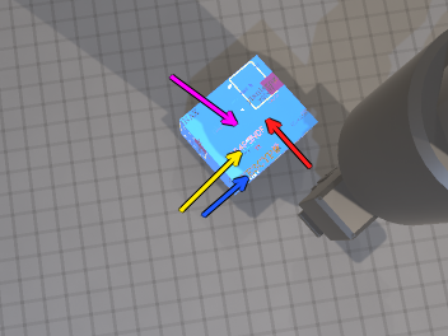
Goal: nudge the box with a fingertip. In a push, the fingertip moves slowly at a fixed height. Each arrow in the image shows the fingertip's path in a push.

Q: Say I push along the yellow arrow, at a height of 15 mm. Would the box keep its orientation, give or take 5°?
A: No.
